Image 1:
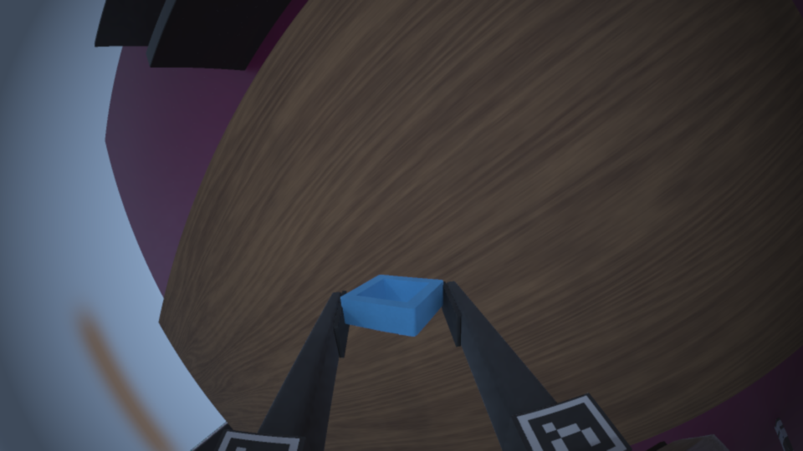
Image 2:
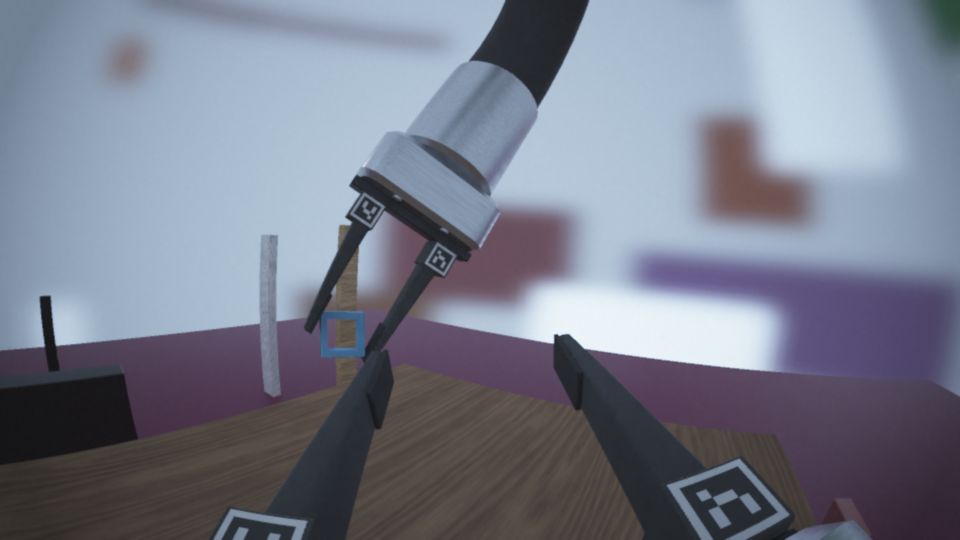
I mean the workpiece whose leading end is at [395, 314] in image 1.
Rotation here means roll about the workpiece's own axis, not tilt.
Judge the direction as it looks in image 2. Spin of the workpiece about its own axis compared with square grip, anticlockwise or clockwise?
anticlockwise

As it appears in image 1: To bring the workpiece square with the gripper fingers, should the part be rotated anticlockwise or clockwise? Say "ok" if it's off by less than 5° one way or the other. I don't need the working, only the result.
anticlockwise

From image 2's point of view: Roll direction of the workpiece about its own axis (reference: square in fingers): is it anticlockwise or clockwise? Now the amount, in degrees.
anticlockwise, 29.3°
